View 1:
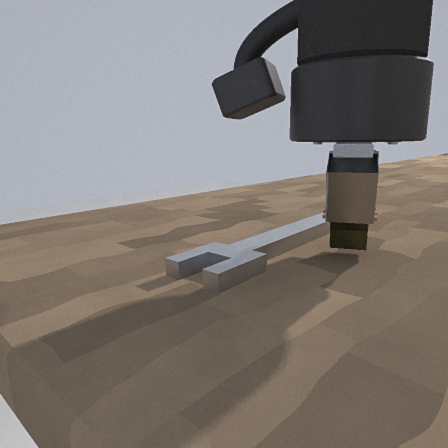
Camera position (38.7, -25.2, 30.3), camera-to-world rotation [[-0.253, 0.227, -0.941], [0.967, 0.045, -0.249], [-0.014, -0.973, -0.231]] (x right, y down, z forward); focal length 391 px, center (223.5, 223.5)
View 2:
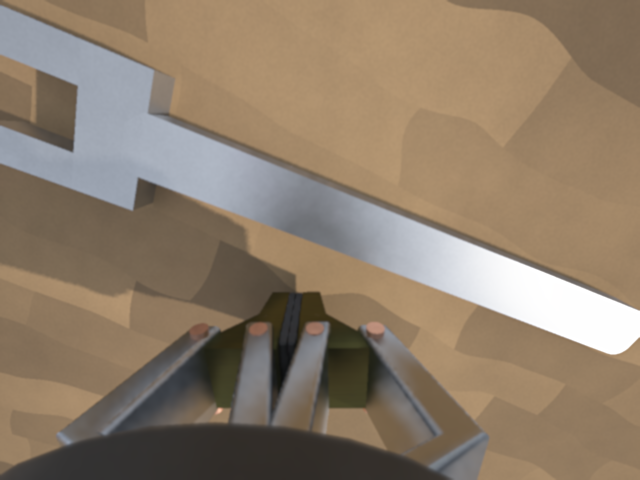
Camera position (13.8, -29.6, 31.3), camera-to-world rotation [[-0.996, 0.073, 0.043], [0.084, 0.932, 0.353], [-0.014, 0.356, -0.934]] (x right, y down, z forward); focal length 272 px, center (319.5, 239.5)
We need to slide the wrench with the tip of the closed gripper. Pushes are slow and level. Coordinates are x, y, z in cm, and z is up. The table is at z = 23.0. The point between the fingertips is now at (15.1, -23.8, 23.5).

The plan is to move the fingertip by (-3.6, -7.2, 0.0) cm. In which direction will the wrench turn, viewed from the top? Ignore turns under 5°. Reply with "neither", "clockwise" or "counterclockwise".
counterclockwise

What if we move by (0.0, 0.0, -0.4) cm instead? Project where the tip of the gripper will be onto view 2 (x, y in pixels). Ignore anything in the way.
(298, 310)
